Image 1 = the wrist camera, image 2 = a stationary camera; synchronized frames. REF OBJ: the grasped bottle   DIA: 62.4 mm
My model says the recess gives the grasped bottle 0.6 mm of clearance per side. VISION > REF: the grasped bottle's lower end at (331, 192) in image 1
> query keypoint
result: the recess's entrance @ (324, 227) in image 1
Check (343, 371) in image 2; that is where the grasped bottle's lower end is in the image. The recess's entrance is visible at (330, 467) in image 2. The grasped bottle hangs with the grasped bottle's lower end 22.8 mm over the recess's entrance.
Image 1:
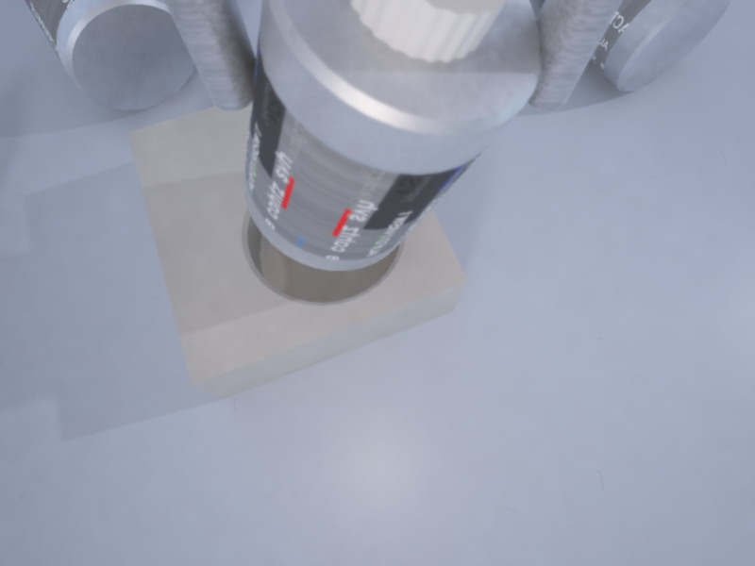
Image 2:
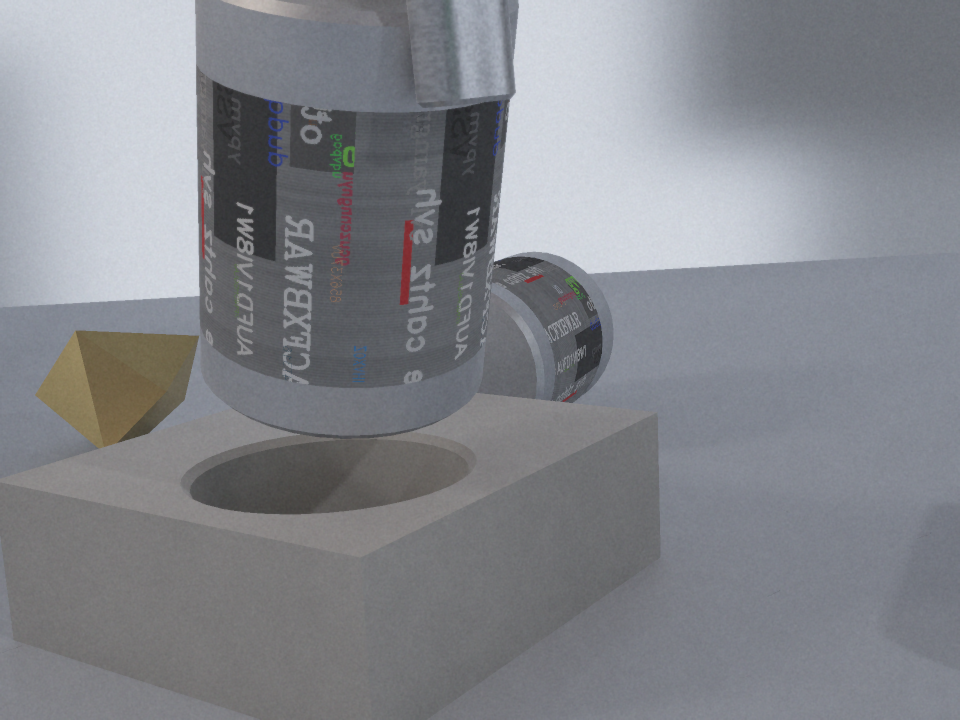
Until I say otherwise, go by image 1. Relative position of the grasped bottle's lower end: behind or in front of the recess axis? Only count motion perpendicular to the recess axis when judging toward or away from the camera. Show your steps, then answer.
Image 1: lower end at (331, 192), recess at (324, 227)
Image 2: lower end at (343, 371), recess at (330, 467)
Let g be the gap along the axis, d the offset away from image 1's camera, and s the offset to the right in image 1
s ≈ 5.2 mm
In image 1 it looks 11.9 mm out along the axis: 0.47 g + 0.88 d - 0.02 s = 11.9
In image 2 it looks 21.1 mm out along the axis: 0.96 g + 0.17 d - 0.21 s = 21.1
Solving: g = 22.9 mm, d = 1.4 mm
Final answer: Behind
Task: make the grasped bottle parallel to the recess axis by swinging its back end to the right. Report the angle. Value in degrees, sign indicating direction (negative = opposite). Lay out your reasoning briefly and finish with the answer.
Lower end at (331, 192)
50 mm back along its center line: (369, 108)
If it were straight, that would be at (314, 96)
The difference has a component of 51.6 px to the right
At about 3.64 px/mm, that's 51.6 / 3.64 = 14.2 mm
Its back end leans asin(14.2 / 50) = 16° that way, so its lower end points to the left
Final answer: -16
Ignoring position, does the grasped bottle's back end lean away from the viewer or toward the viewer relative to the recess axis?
Toward
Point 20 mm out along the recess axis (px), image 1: (318, 202)
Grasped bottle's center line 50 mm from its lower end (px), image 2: (352, 157)
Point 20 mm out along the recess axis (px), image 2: (324, 382)
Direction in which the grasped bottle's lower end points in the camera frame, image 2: [-0.09, 0.89, 0.45]
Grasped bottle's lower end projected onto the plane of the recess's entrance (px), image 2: (350, 469)
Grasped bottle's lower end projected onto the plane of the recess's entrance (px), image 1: (336, 221)
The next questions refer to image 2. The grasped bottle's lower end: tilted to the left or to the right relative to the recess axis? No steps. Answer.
Left
